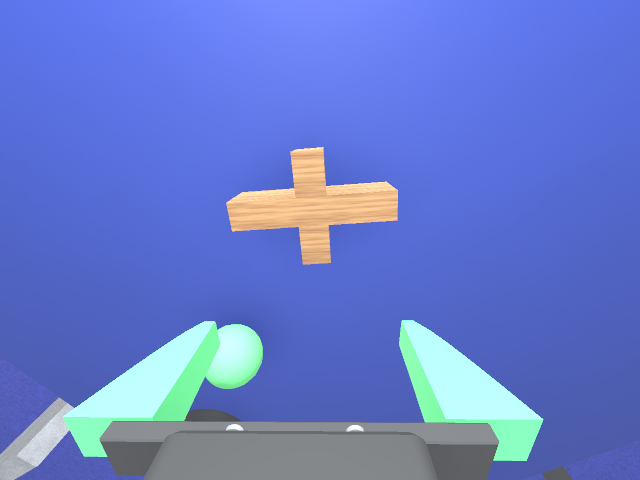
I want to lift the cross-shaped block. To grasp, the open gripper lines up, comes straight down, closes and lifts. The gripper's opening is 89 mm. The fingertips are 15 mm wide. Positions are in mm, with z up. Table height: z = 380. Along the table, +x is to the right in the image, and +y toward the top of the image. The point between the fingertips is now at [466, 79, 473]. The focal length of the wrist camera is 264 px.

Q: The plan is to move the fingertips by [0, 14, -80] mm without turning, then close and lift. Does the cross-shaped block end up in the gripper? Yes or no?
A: Yes

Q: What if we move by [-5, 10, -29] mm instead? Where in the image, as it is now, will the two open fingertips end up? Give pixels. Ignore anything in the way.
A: [226, 285] and [380, 284]

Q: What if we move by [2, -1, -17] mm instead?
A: [233, 312] and [394, 311]

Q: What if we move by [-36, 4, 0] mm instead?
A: [144, 325] and [326, 324]

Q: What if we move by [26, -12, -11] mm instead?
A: [276, 337] and [442, 337]
